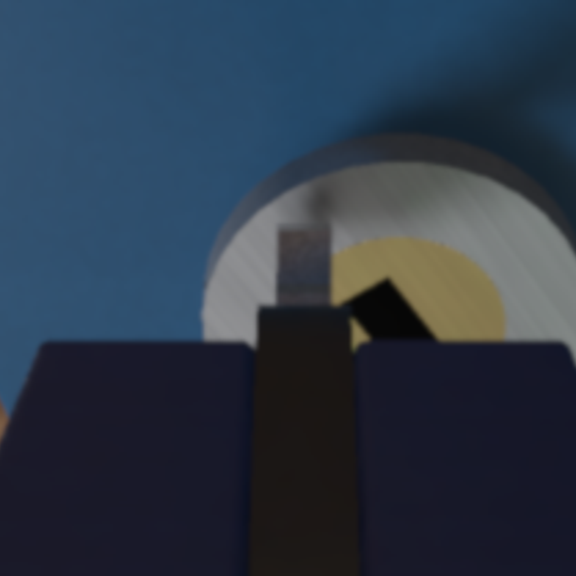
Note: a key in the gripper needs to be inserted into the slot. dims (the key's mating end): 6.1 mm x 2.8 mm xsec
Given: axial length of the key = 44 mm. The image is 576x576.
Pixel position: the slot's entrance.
(396, 328)
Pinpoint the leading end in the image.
(304, 238)
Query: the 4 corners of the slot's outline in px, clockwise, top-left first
(339, 302), (388, 275), (451, 354), (403, 380)
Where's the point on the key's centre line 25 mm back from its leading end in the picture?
(304, 557)
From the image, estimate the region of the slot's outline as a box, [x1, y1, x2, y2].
[339, 275, 451, 380]
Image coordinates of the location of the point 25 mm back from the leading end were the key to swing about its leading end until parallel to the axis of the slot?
(303, 557)
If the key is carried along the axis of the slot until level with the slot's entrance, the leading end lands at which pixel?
(304, 221)
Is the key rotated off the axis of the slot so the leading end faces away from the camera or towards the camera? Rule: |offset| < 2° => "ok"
ok
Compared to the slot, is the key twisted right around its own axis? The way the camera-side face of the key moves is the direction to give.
Yes
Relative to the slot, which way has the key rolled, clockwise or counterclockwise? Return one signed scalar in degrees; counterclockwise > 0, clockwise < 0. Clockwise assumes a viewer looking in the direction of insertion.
-34
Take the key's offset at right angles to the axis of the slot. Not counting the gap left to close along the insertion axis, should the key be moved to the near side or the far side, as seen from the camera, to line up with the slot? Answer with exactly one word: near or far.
far
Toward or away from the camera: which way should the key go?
Away from the camera
